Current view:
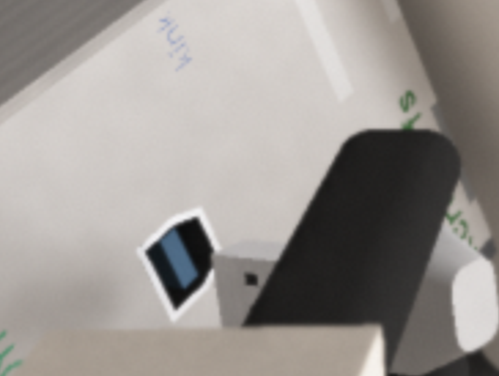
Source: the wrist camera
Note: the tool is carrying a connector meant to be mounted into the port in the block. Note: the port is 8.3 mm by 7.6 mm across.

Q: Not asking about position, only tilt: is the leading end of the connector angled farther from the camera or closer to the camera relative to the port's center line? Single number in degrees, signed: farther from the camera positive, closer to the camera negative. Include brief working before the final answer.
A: Leading end at (242, 278)
30 mm back along its center line: (461, 303)
If it were straight, that would be at (468, 296)
The difference has a component of 5.5 px closer to the camera
At about 6.44 px/mm, that's 5.5 / 6.44 = 0.9 mm
Its back end leans asin(0.9 / 30) = 2° that way, so its leading end points farther from the camera
Answer: 2

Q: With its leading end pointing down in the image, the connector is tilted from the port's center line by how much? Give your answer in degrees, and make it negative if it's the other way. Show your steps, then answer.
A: Leading end at (242, 278)
30 mm back along its center line: (461, 303)
If it were straight, that would be at (468, 296)
The difference has a component of 7.1 px down in the image
At about 10.78 px/mm, that's 7.1 / 10.78 = 0.7 mm
Its back end leans asin(0.7 / 30) = 1° that way, so its leading end points up in the image
Answer: -1

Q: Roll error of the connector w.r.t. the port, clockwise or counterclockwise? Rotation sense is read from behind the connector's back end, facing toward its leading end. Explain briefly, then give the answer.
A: Across its leading end, its midline runs from (236, 241) to (247, 314)
Matched to the port, that would run from (227, 248) to (256, 308)
So it's rolled about 19° clockwise
Answer: Clockwise
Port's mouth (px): (184, 258)
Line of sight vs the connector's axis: 43°
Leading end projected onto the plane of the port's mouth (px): (179, 273)
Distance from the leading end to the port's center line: 1.6 mm
